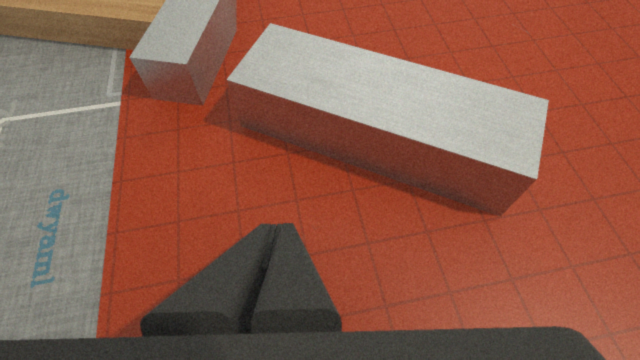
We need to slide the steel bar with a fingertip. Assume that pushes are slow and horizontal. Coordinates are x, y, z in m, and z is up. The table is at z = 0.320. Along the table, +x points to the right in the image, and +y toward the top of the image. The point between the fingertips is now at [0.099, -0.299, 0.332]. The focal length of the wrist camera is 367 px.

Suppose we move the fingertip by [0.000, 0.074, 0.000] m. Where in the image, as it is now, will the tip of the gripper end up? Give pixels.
[285, 91]

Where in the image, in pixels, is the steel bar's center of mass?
[378, 114]

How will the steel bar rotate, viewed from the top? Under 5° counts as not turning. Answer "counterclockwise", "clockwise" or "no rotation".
clockwise

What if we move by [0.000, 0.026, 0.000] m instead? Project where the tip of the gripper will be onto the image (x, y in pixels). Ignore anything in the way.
[281, 174]

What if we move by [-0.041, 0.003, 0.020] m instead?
[152, 200]

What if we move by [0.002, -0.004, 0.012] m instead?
[278, 227]
